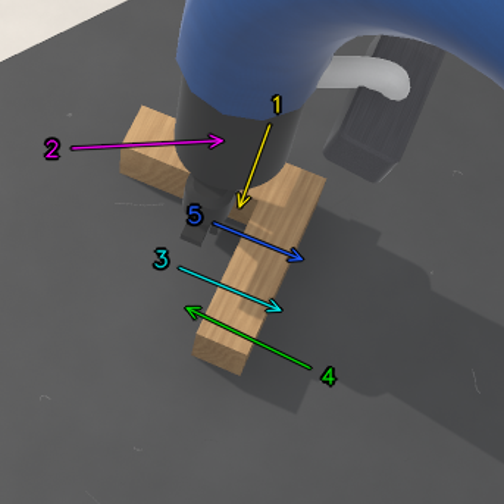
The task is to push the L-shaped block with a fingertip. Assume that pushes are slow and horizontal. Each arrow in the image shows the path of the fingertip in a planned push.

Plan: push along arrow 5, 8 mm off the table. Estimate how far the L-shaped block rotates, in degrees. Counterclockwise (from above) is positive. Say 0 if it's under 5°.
0
